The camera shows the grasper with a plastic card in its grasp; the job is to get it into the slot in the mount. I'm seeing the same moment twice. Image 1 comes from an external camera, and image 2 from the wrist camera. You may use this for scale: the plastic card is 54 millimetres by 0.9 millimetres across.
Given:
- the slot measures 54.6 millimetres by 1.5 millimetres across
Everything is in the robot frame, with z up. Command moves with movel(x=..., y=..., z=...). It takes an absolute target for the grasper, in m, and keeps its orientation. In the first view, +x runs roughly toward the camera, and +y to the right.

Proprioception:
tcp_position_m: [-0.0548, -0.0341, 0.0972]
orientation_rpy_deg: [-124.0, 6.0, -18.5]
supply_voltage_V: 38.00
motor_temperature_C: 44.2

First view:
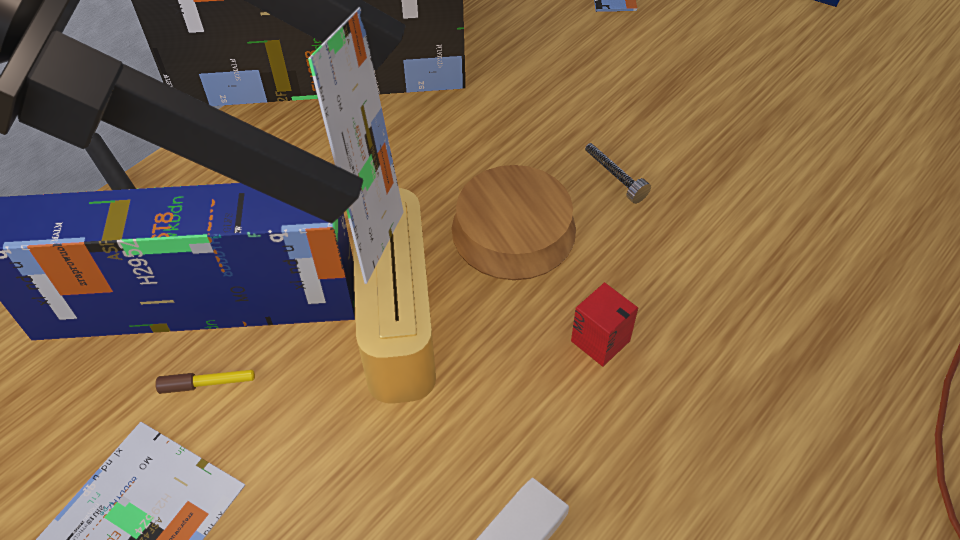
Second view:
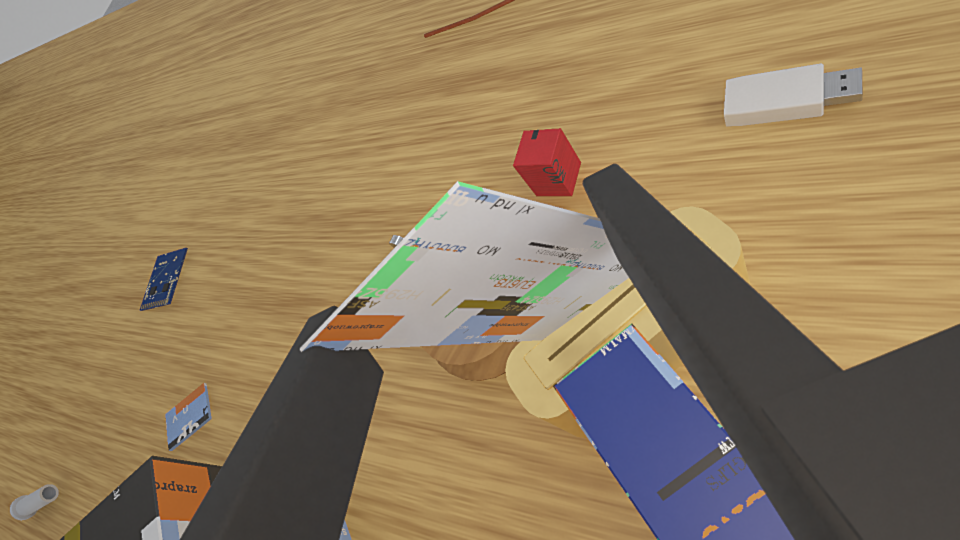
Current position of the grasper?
[-0.0548, -0.0341, 0.0972]
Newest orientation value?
[-124.0, 6.0, -18.5]
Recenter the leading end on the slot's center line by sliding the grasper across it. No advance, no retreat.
movel(x=-0.0546, y=-0.0321, z=0.0972)
